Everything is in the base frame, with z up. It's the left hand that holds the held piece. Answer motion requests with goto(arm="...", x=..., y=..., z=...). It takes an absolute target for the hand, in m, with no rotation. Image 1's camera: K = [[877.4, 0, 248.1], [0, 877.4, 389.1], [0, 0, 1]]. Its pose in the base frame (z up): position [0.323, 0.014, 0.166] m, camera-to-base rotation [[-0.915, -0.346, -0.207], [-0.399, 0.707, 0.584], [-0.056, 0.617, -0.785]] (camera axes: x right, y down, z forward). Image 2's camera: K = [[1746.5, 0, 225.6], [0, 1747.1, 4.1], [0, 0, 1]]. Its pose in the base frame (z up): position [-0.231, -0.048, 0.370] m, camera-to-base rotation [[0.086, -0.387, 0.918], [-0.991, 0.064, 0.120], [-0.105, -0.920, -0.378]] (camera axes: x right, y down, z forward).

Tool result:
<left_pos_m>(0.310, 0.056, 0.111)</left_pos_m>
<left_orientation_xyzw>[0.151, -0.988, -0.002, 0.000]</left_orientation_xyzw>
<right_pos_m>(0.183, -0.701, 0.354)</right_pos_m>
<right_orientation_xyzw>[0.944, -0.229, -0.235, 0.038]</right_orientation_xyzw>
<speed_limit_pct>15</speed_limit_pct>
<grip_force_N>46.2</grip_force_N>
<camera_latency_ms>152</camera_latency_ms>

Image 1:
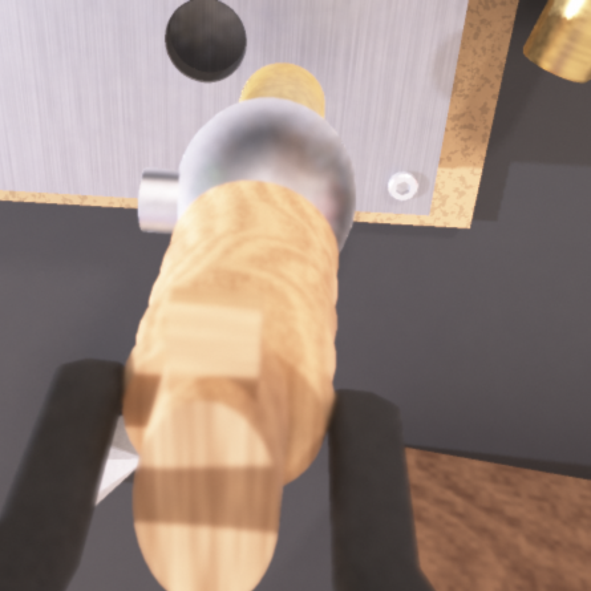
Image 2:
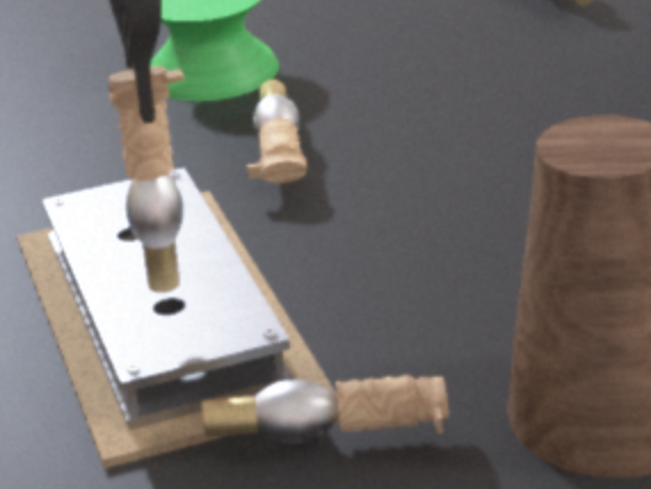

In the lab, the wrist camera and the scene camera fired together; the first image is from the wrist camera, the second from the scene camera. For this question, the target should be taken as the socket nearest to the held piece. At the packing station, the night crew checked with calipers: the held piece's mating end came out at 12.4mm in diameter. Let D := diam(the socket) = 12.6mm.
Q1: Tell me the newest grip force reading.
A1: 46.2 N
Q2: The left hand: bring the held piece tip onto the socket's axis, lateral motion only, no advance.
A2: goto(arm="left", x=0.323, y=0.058, z=0.111)
